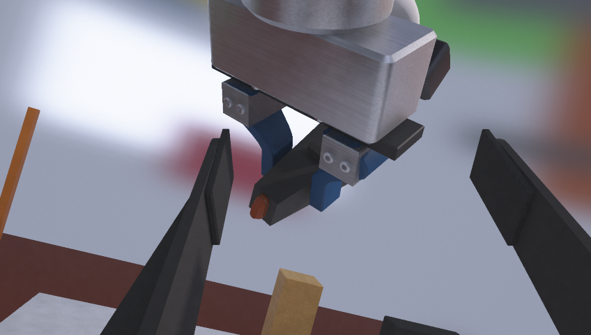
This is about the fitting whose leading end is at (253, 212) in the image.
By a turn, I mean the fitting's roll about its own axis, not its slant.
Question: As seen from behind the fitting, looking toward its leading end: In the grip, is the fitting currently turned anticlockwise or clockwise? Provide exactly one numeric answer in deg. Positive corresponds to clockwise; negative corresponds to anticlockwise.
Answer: -13
